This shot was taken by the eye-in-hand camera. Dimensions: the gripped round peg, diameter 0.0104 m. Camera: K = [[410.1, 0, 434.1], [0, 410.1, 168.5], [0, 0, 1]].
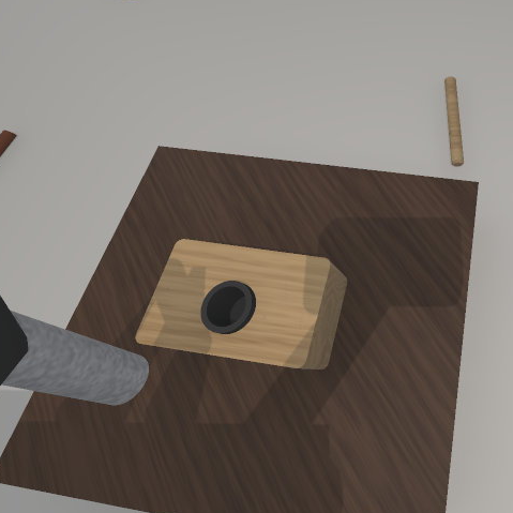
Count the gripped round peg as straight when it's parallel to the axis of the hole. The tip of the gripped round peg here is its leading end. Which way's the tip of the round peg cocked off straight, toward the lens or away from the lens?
Toward
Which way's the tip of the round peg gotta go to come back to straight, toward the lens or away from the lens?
Away
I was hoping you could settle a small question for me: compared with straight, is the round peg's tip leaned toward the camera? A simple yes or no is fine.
Yes
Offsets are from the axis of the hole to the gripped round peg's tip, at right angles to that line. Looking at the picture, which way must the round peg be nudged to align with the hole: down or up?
Up
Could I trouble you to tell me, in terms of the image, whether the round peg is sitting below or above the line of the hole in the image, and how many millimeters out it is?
Below, 21.5 mm
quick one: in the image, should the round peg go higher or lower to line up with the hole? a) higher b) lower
a
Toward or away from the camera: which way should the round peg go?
Away from the camera
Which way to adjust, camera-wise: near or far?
Far.
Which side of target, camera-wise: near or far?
Near.
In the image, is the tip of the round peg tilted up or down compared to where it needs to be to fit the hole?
down
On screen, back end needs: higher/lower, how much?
Lower, 9°
